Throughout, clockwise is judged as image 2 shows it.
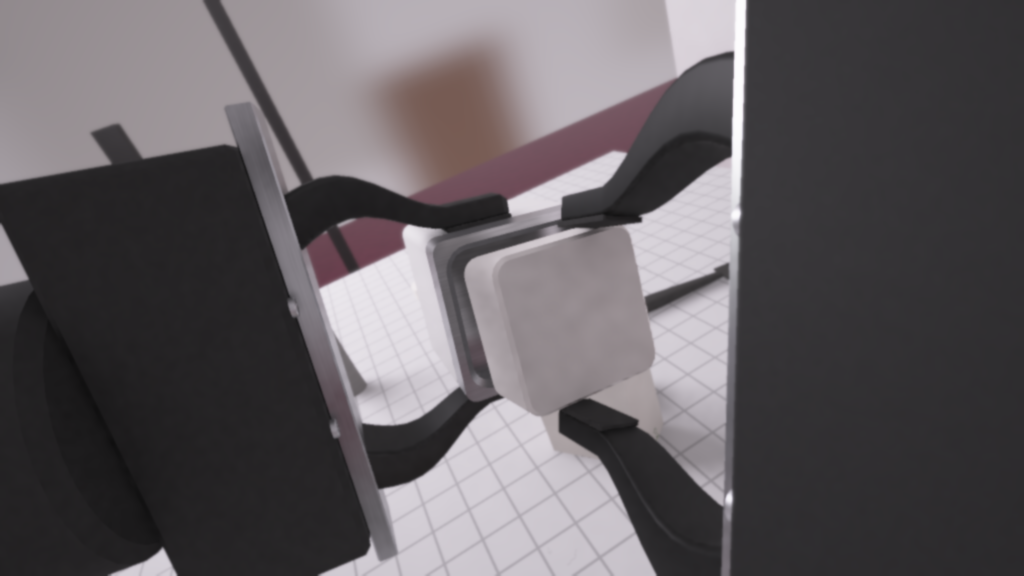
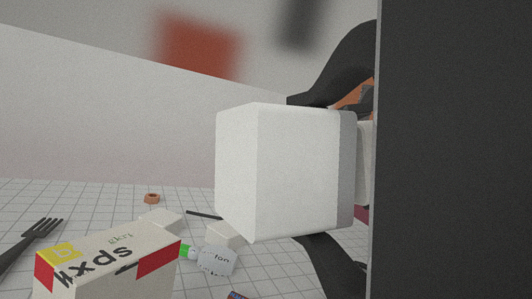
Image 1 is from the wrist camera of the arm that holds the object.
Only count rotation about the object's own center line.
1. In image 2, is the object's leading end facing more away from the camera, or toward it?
Toward
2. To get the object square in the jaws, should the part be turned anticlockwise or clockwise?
Anticlockwise
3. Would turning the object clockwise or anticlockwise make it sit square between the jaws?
Anticlockwise
